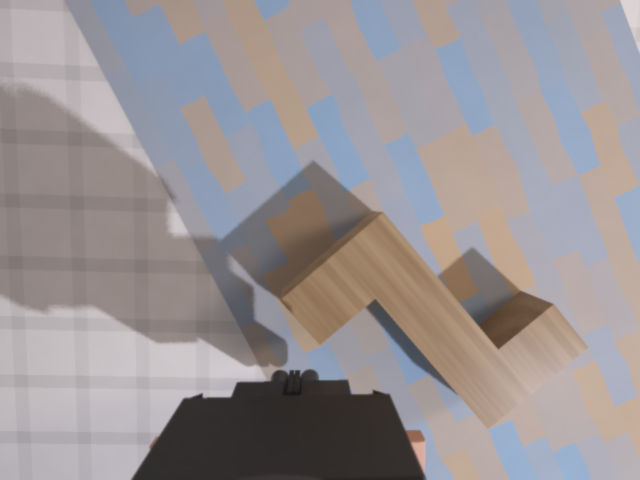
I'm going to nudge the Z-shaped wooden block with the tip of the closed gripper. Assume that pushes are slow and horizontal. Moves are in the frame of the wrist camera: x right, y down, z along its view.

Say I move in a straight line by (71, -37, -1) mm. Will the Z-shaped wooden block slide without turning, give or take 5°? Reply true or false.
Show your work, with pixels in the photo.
The push goes from (295, 385) to (450, 305).
In the photo, it goes mostly right.
The center of mass is at (428, 315).
The push's line passes through the center of mass.
Pushing right, through the center of mass, slides it with almost no turn.
Answer: true

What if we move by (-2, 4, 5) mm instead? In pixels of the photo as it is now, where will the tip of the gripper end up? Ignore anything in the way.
(292, 388)
